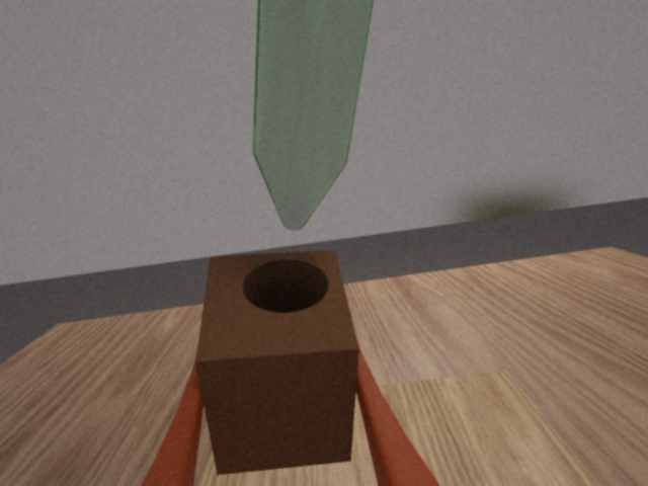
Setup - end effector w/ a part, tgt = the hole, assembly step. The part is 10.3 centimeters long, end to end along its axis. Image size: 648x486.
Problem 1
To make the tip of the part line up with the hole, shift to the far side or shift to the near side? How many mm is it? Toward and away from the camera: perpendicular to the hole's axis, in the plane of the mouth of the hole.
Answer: near side, 4.4 mm
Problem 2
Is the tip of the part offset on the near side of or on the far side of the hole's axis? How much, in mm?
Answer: far side, 4.4 mm
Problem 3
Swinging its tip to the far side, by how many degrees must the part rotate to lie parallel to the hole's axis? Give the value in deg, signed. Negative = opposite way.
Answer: -3.5
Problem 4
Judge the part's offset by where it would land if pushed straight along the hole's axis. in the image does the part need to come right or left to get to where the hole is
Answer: left
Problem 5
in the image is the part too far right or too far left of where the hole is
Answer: too far right
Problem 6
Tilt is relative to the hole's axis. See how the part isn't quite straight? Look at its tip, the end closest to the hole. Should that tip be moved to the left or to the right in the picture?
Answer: Right
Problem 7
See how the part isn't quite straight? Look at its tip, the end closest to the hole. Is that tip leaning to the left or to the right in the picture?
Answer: Left
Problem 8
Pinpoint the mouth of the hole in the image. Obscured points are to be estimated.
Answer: (285, 284)
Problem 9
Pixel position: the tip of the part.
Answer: (293, 224)
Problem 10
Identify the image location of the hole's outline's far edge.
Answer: (285, 259)
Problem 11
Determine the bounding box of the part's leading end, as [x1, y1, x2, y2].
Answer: [282, 218, 304, 230]
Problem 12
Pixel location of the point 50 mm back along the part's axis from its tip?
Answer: (310, 55)
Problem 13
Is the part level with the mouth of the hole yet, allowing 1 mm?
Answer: no
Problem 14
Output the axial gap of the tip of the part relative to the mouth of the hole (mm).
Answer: 19.5 mm
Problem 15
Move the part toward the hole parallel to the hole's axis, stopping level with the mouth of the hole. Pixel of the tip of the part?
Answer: (294, 275)
